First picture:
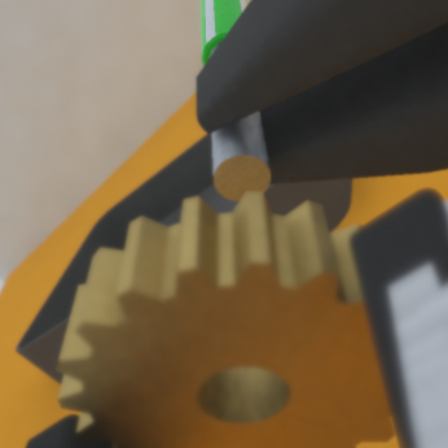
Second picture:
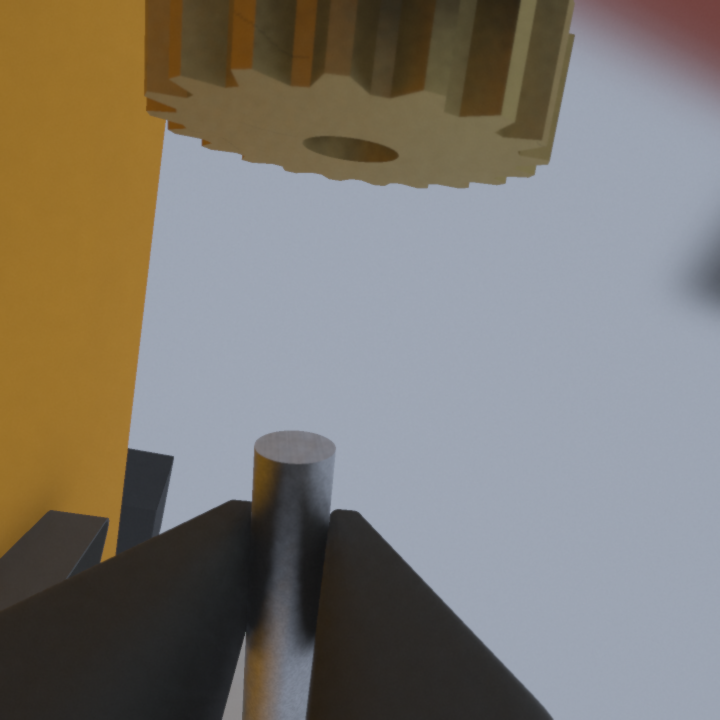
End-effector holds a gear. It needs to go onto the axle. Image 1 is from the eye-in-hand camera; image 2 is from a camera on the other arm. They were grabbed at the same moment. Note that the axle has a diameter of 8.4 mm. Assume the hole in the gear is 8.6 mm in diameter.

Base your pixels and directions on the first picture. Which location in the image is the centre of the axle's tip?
[242, 178]

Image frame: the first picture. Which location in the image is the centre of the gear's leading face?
[240, 321]

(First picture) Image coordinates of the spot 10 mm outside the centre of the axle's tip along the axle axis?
[246, 223]

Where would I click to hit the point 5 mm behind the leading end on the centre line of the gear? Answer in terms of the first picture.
[242, 362]

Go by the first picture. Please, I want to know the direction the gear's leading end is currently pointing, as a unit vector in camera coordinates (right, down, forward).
[-0.04, -0.59, 0.80]

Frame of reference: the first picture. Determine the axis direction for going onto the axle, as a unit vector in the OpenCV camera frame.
[-0.06, -0.60, 0.80]

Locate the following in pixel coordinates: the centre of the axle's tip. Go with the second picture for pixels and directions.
[295, 445]

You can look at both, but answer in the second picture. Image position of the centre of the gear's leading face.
[350, 150]

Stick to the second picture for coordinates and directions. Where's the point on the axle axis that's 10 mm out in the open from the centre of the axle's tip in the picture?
[302, 351]

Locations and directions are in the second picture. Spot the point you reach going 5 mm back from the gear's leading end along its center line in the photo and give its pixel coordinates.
[357, 88]

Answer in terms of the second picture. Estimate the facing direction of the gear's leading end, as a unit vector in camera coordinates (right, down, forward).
[-0.12, 0.97, 0.23]

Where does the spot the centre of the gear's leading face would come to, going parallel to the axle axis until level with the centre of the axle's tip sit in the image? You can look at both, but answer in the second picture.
[325, 446]

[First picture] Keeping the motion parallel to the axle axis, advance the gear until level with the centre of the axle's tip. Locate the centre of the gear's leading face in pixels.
[228, 165]

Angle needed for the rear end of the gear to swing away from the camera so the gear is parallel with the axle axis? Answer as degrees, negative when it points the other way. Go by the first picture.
0.6

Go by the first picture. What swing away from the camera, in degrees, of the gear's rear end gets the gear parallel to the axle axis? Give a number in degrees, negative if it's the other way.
0.6

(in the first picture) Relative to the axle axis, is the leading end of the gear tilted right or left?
Right

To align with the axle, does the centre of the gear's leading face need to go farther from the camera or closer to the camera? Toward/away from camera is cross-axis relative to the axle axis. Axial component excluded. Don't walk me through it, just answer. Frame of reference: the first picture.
Farther
